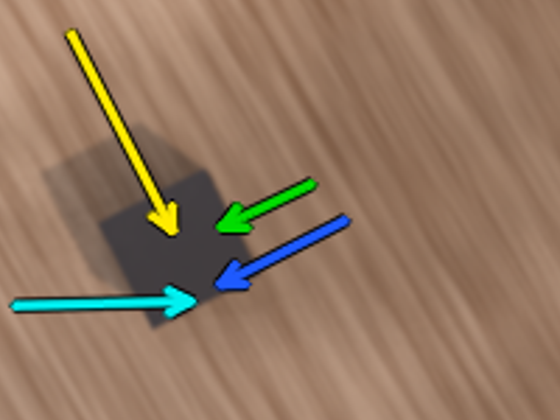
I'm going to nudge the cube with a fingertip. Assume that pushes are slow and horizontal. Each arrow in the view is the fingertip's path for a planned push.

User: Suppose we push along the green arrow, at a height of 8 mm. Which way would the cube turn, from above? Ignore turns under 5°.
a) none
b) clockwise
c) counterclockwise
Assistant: a
